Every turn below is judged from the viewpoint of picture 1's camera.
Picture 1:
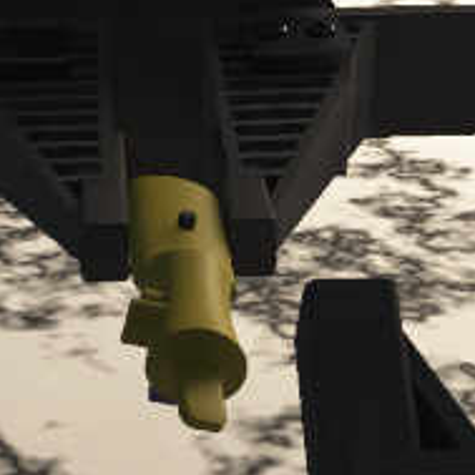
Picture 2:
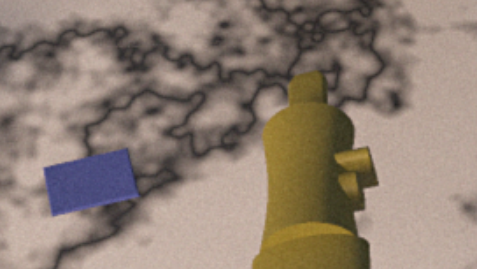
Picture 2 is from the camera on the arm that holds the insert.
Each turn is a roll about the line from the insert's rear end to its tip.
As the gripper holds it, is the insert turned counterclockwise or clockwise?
Clockwise
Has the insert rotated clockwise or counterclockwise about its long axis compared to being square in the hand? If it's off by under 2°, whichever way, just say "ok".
Clockwise
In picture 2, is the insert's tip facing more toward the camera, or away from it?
Away
